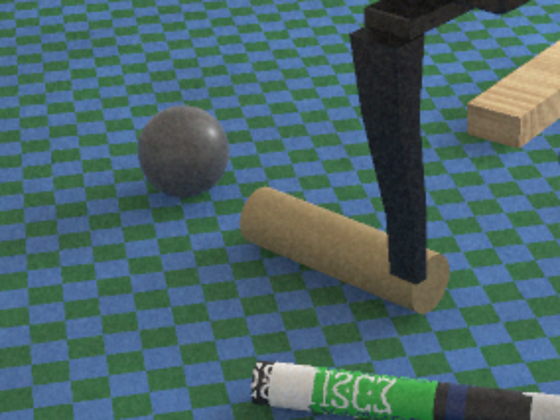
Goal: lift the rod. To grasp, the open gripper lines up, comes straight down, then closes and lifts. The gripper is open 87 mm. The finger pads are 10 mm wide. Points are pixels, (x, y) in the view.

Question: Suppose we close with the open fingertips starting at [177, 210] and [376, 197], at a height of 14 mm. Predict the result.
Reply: It slips out as the fingers close.
